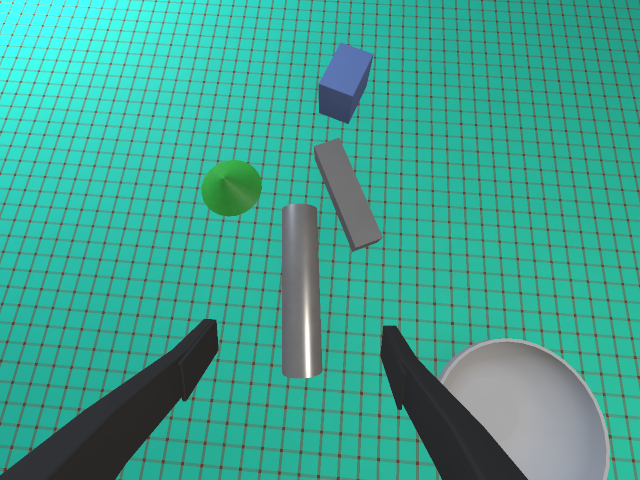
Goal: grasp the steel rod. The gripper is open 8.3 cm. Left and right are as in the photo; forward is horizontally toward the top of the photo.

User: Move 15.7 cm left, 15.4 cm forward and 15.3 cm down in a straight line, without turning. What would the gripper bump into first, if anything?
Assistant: The cone
